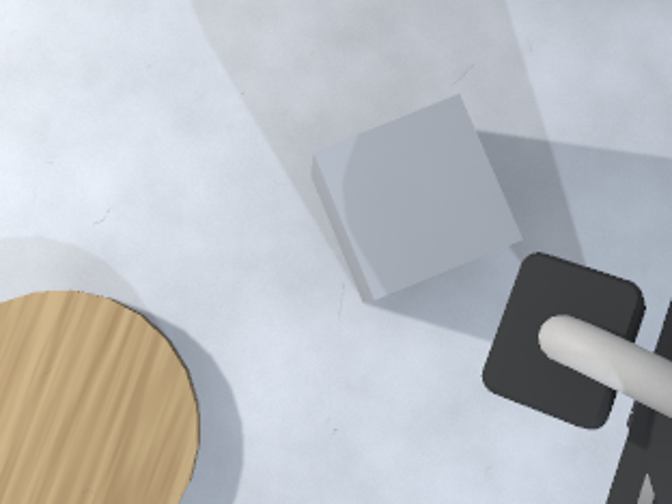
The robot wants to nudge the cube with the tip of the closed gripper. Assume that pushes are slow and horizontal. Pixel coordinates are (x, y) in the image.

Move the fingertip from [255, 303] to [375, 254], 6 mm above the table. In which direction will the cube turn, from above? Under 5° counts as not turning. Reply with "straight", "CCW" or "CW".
CCW
